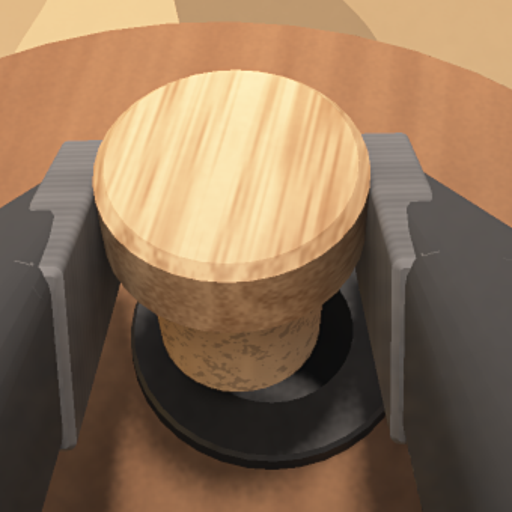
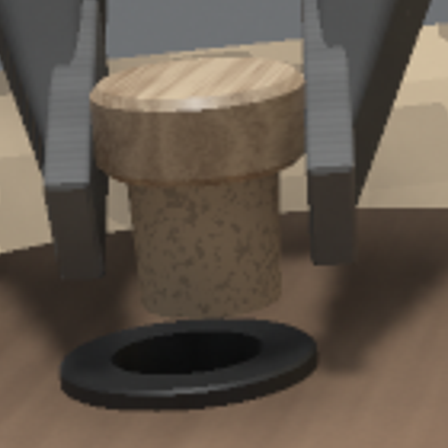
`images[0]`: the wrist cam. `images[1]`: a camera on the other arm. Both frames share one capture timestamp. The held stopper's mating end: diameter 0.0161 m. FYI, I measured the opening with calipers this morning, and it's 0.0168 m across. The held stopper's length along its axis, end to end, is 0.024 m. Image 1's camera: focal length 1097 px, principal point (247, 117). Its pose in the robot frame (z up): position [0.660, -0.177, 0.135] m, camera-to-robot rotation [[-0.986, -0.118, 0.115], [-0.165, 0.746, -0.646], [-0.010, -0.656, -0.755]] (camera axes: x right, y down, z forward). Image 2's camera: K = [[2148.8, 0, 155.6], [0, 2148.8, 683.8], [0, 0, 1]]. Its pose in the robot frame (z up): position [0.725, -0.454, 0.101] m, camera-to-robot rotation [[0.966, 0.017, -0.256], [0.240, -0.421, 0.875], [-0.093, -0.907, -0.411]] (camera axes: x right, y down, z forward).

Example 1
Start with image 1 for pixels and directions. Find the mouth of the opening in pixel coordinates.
(270, 325)
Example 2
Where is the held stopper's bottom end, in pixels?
(240, 320)
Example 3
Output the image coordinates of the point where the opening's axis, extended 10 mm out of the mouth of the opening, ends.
(270, 271)
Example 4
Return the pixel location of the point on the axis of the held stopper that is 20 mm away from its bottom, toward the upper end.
(232, 187)
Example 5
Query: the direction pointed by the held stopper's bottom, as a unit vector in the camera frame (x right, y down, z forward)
[0.03, 0.68, 0.73]
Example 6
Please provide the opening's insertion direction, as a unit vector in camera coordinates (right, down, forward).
[0.01, 0.66, 0.75]
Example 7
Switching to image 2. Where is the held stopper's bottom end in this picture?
(211, 297)
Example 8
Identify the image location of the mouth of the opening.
(187, 352)
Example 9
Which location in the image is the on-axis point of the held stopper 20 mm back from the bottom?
(198, 112)
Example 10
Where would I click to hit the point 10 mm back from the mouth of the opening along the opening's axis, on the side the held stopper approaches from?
(179, 261)
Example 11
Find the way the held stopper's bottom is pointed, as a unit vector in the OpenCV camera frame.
[0.08, 0.89, 0.45]
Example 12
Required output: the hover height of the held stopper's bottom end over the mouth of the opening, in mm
5.2 mm
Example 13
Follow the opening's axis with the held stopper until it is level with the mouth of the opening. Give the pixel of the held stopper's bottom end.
(215, 344)
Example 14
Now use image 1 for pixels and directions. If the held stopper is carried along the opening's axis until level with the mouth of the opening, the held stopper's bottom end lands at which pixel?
(241, 347)
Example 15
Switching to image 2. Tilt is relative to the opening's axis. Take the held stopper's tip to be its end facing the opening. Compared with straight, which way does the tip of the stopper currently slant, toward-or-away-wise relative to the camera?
Away from the camera
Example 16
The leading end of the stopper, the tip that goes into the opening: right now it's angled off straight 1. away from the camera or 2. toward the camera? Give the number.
1
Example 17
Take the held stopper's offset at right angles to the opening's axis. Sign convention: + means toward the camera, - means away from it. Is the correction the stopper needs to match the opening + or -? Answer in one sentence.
The correction is +.
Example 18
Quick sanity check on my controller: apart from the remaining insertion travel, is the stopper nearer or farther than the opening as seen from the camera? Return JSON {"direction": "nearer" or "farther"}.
{"direction": "farther"}
